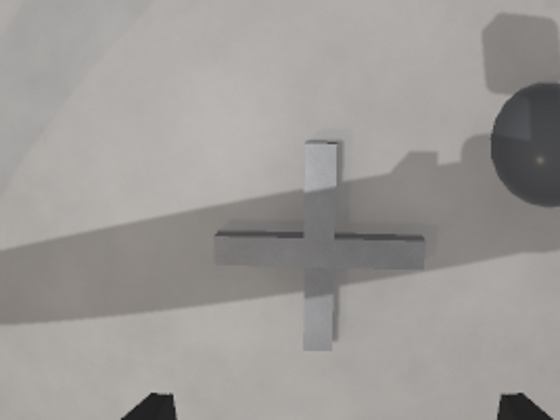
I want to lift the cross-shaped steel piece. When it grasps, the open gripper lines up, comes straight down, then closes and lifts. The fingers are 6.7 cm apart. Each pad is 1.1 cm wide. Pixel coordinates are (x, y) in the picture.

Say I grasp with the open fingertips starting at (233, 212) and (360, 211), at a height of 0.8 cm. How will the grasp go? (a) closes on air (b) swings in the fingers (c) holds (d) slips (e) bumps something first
c
